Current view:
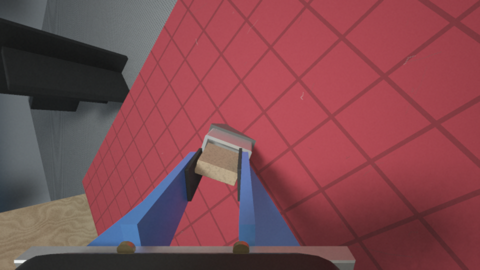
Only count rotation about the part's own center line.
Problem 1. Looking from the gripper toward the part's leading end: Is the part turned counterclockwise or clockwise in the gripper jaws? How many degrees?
clockwise, 21°
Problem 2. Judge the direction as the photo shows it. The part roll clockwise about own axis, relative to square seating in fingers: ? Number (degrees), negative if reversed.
21
